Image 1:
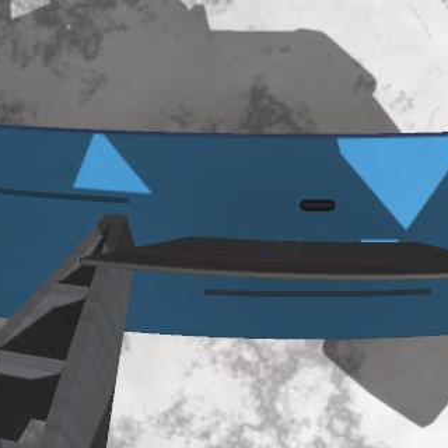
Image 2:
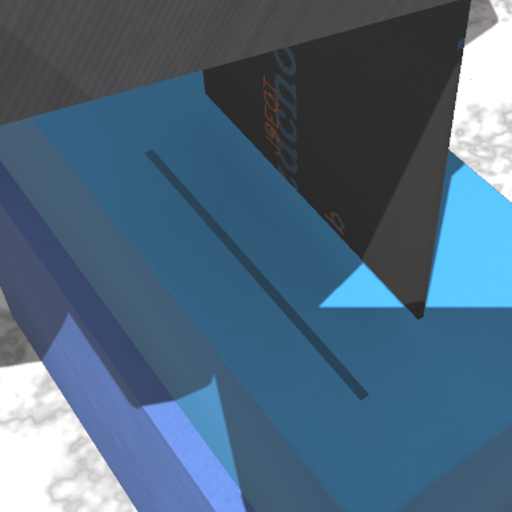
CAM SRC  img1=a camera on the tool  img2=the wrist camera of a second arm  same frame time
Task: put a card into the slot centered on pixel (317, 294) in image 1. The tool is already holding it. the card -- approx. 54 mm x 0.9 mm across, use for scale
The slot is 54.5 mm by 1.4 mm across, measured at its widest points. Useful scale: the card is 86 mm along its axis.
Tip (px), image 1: (303, 243)
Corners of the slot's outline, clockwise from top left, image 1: (207, 289), (426, 288), (426, 294), (207, 294)
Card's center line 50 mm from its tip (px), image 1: (303, 256)
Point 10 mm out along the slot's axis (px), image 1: (318, 299)
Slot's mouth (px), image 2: (244, 261)
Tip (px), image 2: (302, 194)
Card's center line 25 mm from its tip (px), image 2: (301, 66)
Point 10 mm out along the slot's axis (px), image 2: (241, 215)
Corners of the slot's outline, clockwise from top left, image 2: (147, 156), (154, 152), (365, 389), (356, 395)
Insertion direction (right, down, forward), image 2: [0.01, 0.67, 0.74]
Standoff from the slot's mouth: 2.8 mm
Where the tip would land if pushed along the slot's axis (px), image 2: (303, 206)
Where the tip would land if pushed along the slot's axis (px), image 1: (303, 242)

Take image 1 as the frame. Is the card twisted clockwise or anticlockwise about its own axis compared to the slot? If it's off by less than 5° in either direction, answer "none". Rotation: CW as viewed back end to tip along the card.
none

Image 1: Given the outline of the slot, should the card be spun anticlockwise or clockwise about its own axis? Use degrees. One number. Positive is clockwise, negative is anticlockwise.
-1

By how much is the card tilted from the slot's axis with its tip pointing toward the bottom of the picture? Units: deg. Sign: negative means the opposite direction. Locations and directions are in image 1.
0

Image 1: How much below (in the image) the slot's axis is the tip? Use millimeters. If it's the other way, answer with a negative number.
-12.8

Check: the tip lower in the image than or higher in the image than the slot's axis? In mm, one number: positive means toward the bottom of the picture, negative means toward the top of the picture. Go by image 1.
-12.8
